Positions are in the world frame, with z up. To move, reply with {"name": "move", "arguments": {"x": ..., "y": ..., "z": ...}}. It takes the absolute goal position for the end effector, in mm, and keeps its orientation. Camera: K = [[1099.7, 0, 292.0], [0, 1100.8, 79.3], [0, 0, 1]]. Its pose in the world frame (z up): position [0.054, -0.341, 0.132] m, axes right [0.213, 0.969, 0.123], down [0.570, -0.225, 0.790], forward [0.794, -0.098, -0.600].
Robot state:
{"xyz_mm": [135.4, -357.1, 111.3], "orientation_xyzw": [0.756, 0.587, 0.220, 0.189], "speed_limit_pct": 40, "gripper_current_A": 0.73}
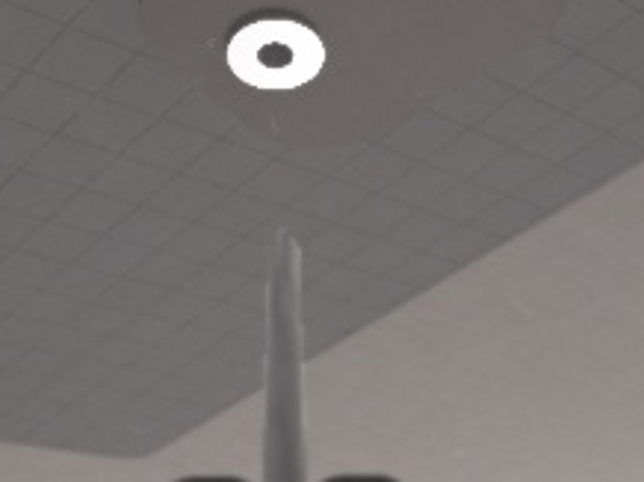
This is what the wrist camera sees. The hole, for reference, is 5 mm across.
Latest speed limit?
40%
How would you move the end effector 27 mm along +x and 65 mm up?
{"name": "move", "arguments": {"x": 162.4, "y": -357.1, "z": 176.3}}
